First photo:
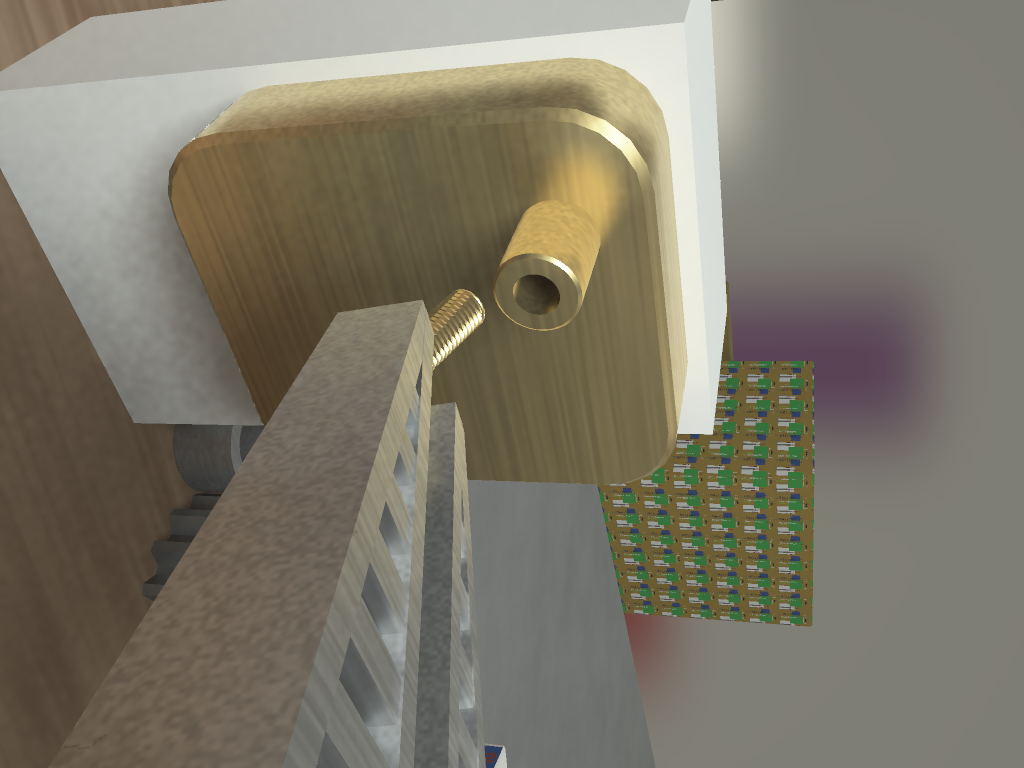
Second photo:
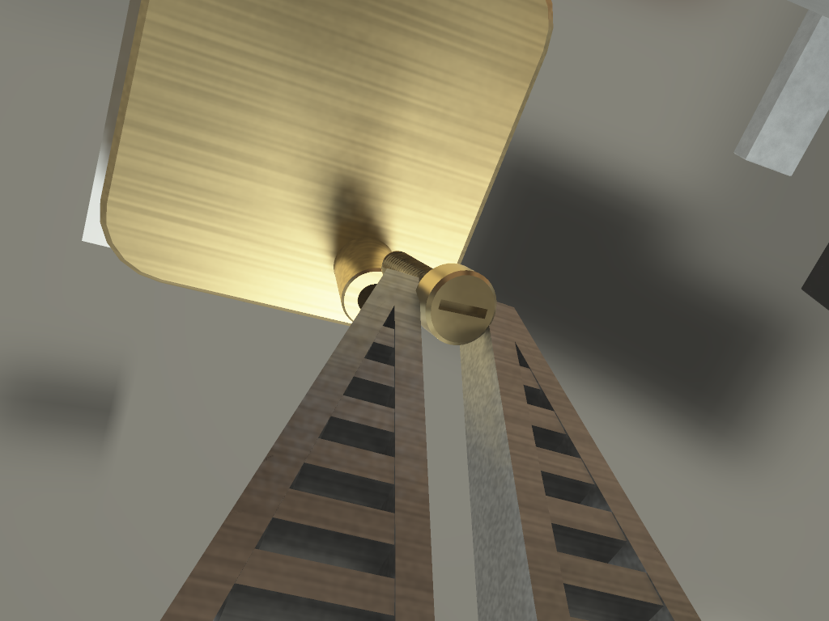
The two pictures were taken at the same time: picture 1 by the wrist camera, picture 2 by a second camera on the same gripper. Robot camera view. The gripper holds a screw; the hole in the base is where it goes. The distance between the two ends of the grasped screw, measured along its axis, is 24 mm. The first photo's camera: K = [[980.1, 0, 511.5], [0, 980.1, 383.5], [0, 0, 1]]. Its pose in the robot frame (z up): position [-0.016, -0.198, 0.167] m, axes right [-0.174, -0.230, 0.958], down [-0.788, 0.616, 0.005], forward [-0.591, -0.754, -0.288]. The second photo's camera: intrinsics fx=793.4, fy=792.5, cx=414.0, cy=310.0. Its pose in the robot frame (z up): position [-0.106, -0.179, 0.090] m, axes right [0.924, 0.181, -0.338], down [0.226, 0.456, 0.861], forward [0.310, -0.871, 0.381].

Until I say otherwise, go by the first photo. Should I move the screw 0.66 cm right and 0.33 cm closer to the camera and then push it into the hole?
No. Swing the screw's rear end 14.9 deg right, pivoting on its leading end. Then make that move, and push it straight in.
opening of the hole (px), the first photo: (536, 294)
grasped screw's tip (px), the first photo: (467, 308)
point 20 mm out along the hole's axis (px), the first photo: (493, 406)
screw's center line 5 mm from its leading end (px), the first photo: (444, 328)
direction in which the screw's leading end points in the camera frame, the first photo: [0.47, -0.51, 0.72]
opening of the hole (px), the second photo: (375, 299)
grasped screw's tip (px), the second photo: (396, 266)
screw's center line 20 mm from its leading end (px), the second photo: (448, 300)
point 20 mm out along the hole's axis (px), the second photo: (395, 366)
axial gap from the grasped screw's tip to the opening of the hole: 0.30 cm
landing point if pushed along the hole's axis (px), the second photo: (392, 258)
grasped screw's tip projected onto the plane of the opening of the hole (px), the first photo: (474, 293)
